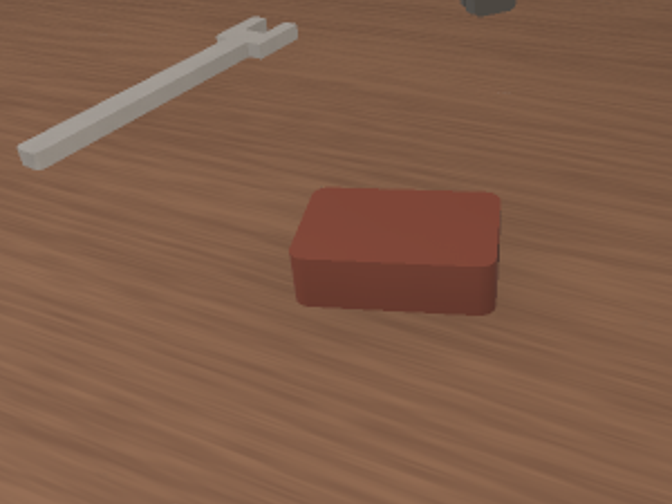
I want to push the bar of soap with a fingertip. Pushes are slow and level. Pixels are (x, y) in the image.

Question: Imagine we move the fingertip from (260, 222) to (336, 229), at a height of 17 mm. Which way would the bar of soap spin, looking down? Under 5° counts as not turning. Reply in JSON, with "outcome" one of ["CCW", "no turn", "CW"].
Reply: {"outcome": "no turn"}
